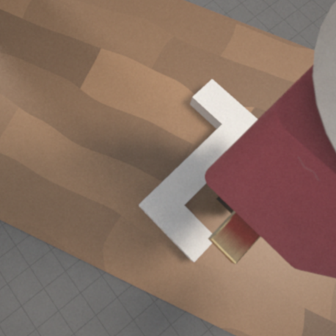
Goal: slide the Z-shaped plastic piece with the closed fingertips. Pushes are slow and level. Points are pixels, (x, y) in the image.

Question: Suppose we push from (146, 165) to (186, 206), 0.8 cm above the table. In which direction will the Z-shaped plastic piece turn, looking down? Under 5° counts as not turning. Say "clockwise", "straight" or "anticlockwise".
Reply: anticlockwise
